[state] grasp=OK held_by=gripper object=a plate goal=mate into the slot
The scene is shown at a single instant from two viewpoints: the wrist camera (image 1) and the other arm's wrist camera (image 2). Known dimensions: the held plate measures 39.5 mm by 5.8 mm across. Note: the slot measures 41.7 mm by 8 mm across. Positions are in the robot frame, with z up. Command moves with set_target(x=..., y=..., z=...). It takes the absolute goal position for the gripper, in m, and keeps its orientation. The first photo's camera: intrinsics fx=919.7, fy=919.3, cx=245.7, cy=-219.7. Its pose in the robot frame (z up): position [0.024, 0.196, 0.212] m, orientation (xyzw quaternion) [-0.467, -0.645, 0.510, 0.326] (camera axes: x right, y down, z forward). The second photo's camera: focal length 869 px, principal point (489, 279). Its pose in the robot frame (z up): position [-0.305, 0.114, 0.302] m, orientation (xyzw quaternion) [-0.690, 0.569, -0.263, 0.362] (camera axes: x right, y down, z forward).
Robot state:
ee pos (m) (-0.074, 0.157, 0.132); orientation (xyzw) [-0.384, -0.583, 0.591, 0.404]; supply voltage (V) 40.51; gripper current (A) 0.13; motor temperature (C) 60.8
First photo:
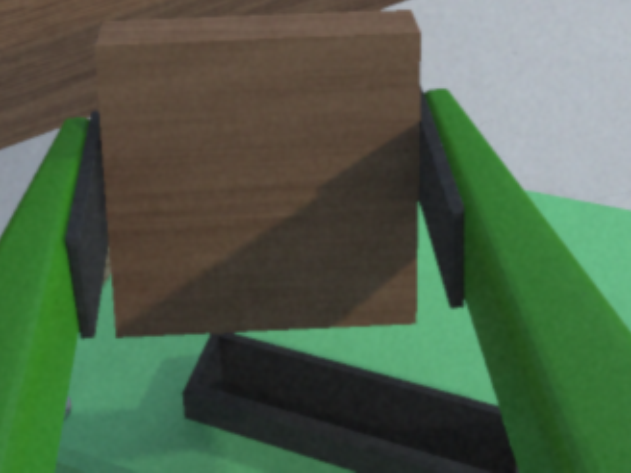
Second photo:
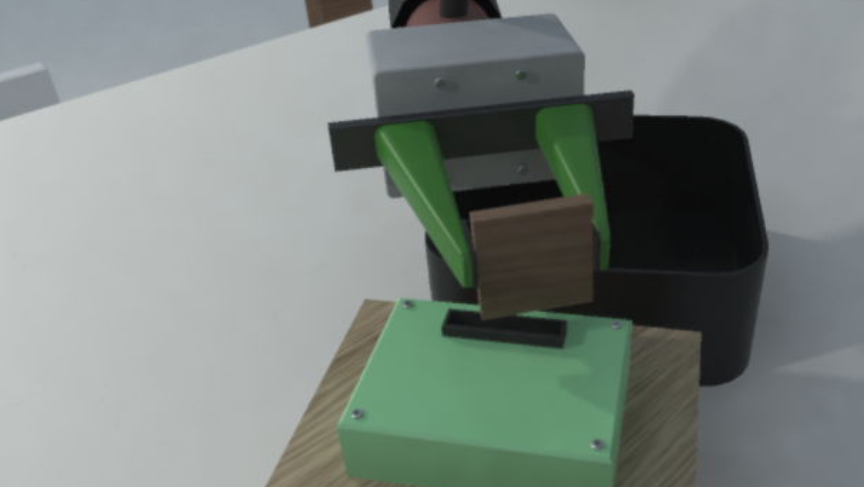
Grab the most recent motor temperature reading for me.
60.8 C

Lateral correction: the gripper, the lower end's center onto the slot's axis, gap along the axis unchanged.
set_target(x=-0.073, y=0.169, z=0.132)

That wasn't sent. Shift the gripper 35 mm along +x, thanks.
set_target(x=-0.039, y=0.157, z=0.132)
